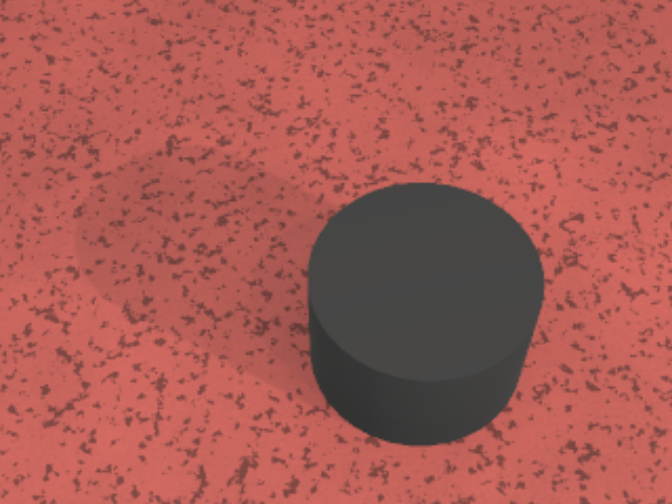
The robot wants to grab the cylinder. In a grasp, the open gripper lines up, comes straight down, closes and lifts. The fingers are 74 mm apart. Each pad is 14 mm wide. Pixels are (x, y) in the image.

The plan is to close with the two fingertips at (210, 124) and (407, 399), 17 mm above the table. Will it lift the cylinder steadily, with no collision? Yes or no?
No
